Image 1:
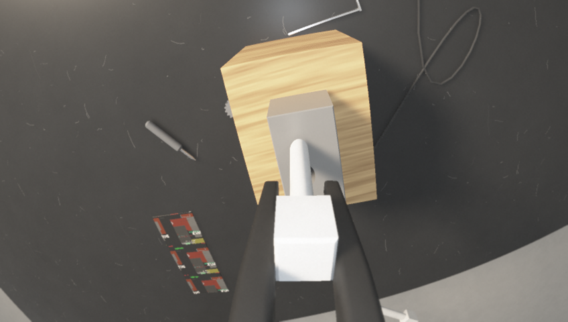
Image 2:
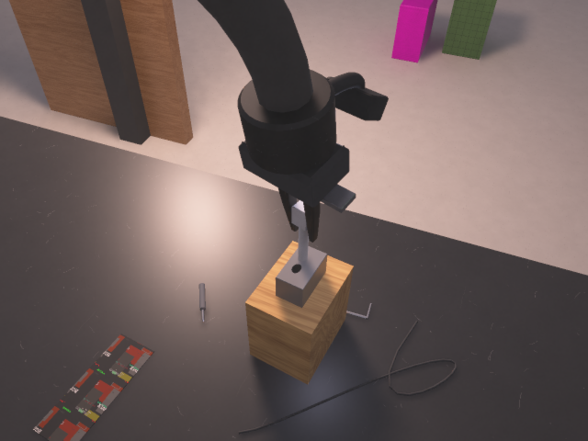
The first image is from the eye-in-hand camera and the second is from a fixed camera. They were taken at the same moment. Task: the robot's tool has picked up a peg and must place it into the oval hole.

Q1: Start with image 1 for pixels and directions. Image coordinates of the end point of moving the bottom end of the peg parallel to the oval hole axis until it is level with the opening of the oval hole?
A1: x=299, y=149

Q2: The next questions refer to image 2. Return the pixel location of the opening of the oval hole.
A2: x=296, y=268

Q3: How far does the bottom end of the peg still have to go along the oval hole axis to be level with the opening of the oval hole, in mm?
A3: 1.5 mm

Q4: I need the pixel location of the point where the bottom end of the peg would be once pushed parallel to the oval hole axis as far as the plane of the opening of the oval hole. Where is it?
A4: x=302, y=258

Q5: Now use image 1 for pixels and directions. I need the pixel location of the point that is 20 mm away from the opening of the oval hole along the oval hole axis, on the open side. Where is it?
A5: x=307, y=197

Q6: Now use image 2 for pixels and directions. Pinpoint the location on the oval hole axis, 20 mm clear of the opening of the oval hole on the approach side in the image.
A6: x=296, y=255

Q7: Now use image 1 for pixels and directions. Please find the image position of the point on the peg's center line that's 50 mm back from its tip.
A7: x=302, y=211

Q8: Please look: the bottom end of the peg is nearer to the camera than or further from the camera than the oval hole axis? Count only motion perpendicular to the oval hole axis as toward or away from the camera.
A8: nearer

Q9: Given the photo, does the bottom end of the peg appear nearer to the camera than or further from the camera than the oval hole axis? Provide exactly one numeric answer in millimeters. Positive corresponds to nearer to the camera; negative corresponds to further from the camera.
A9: +15.1

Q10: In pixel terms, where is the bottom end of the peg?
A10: x=299, y=150

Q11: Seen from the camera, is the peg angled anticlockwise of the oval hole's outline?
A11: No

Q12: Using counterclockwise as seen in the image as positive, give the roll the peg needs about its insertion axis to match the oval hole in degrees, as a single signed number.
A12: 11

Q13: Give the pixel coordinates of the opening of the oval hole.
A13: x=305, y=175

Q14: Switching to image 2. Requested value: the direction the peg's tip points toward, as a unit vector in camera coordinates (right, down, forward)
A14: [-0.01, 0.71, 0.70]

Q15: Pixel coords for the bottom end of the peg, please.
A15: x=302, y=257
